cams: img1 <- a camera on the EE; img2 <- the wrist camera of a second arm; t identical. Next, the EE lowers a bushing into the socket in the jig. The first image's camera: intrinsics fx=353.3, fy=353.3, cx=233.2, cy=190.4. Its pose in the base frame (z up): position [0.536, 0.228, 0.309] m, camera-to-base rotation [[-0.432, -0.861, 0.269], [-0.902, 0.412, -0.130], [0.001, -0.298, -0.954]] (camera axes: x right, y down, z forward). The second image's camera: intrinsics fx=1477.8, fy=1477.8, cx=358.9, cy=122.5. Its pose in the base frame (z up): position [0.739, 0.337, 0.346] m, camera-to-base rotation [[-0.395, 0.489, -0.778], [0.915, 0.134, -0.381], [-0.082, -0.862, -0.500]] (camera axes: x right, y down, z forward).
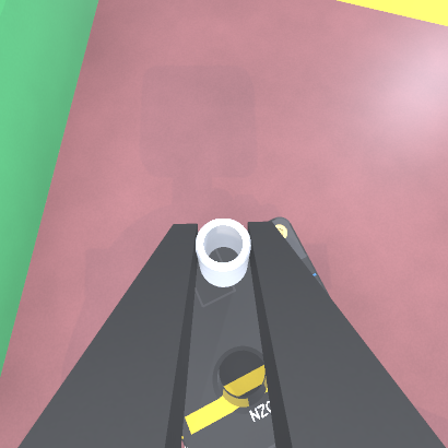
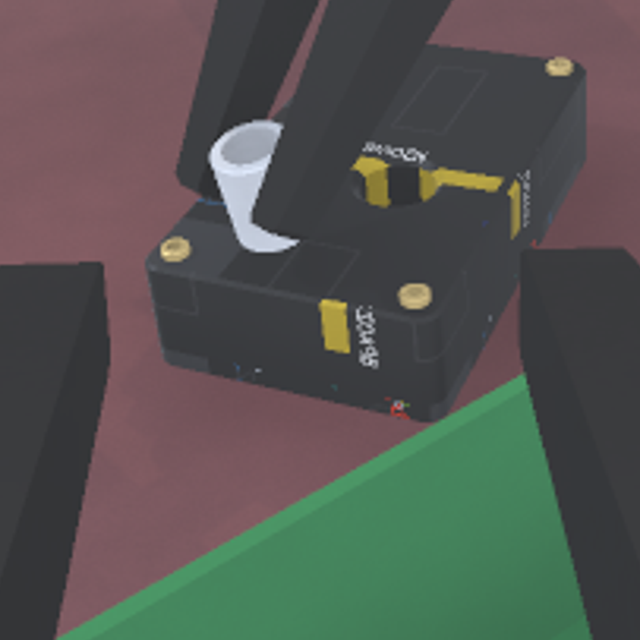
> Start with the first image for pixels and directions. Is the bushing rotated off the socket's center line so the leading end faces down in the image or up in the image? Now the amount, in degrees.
Down, 10°

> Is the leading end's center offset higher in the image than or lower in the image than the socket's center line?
Higher
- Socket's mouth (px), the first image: [242, 379]
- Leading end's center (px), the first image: [223, 263]
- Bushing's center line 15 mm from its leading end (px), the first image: [223, 247]
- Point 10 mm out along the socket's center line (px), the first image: [243, 386]
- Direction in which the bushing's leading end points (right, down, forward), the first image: [-0.02, 0.46, 0.89]
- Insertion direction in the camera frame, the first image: [0.00, 0.30, 0.95]
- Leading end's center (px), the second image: [277, 224]
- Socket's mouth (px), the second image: [397, 180]
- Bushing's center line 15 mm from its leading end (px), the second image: [254, 159]
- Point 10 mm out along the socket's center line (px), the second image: [393, 137]
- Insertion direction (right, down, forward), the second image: [0.08, 0.86, 0.50]
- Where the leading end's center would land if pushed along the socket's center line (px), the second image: [282, 266]
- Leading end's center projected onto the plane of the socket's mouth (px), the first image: [224, 265]

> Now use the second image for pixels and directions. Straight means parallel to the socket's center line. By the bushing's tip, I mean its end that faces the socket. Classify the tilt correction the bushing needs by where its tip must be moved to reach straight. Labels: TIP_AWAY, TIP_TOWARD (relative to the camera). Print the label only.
TIP_TOWARD

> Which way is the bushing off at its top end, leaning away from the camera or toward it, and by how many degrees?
Toward the camera, 5°

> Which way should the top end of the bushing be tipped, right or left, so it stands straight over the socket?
It should be tipped right.

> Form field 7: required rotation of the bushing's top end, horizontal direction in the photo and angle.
Right, 9°
